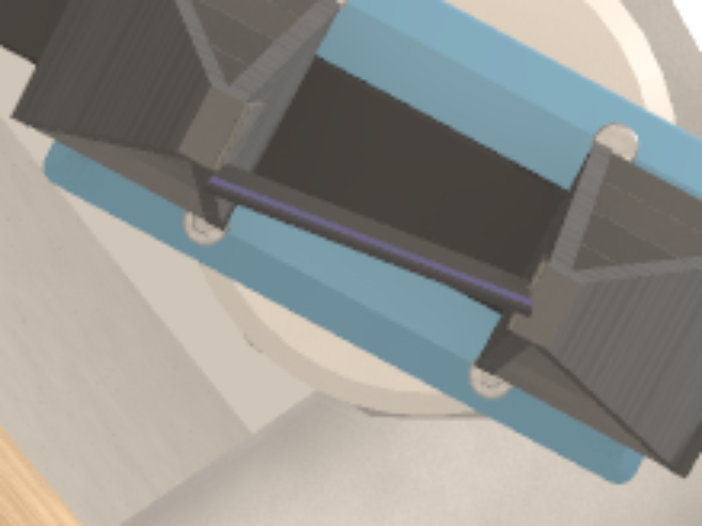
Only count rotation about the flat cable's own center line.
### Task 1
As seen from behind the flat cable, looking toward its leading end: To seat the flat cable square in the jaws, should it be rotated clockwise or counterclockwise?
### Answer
Counterclockwise
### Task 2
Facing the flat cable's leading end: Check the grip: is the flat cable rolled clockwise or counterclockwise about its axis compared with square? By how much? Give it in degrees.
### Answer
Counterclockwise, 7 deg
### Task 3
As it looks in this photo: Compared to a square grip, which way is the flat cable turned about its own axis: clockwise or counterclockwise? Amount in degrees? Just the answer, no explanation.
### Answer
Counterclockwise, 7 deg
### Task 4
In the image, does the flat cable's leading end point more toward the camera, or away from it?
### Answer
Toward
